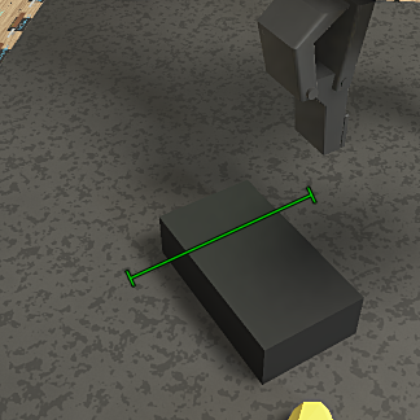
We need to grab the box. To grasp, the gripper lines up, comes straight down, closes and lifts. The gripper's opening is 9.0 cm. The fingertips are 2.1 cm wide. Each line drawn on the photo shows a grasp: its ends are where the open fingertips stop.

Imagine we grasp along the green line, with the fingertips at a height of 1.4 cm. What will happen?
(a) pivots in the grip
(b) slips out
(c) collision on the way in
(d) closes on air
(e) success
e
